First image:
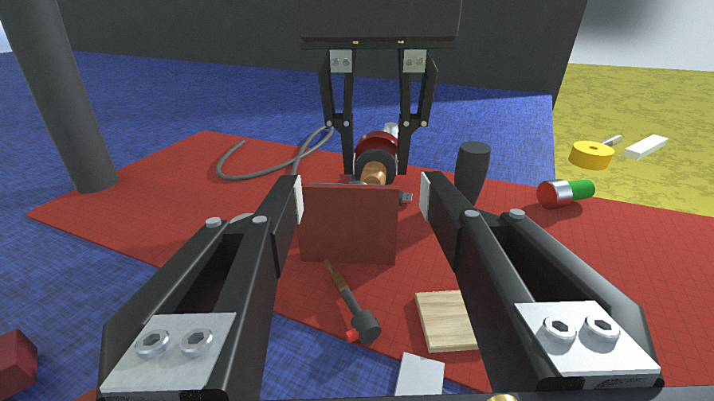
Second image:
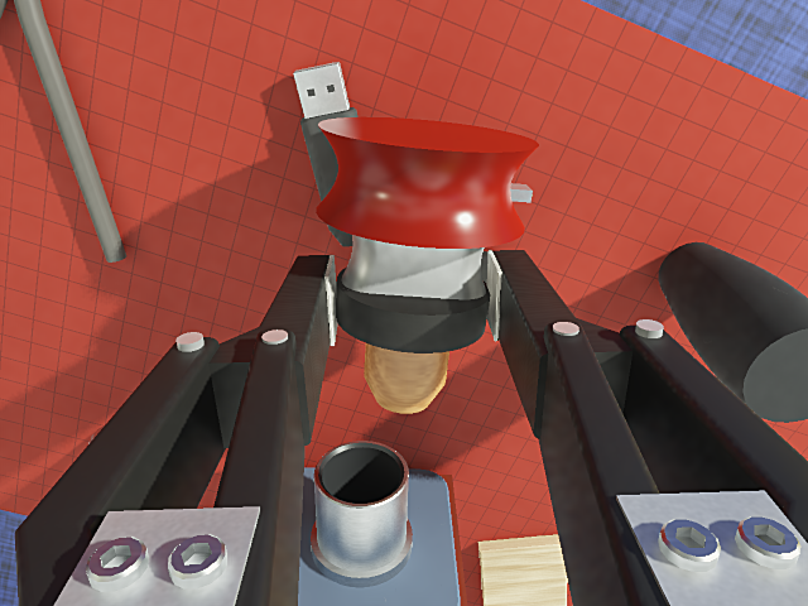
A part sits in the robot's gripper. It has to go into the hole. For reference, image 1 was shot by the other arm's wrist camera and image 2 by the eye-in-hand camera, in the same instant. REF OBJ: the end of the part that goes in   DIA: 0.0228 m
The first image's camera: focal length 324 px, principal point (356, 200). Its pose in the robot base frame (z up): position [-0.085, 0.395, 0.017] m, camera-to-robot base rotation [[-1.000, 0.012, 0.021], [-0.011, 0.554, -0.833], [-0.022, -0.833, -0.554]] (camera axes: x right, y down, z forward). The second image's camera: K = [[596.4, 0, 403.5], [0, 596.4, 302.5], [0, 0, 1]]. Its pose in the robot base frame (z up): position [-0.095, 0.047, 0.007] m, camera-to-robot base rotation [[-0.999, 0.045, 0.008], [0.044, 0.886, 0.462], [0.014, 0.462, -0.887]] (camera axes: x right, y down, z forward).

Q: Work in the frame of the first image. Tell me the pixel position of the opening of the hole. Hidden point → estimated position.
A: (356, 195)
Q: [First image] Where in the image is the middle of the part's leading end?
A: (371, 184)
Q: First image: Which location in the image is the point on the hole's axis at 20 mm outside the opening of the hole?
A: (358, 182)
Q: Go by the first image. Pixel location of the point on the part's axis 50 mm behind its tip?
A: (376, 162)
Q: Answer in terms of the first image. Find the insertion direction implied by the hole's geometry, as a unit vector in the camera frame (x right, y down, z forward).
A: [-0.08, 0.55, -0.83]
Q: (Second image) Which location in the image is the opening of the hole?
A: (361, 471)
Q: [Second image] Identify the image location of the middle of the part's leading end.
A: (402, 398)
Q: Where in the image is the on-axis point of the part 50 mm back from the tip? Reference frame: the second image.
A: (419, 226)
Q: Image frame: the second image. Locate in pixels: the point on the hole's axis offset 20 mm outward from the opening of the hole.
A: (361, 417)
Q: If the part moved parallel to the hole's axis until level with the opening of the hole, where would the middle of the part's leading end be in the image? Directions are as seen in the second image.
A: (400, 463)
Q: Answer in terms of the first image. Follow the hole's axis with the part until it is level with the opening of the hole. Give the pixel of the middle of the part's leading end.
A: (370, 199)
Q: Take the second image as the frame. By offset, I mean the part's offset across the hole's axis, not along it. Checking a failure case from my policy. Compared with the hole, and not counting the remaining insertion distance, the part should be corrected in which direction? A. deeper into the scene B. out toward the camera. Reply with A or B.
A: B
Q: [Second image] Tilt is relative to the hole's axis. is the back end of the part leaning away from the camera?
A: yes
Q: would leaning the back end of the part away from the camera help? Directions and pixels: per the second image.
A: no
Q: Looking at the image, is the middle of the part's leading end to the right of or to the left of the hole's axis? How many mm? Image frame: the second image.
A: right, 11.5 mm
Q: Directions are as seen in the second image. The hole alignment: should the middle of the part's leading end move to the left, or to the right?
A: left
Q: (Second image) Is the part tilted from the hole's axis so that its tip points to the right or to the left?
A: left
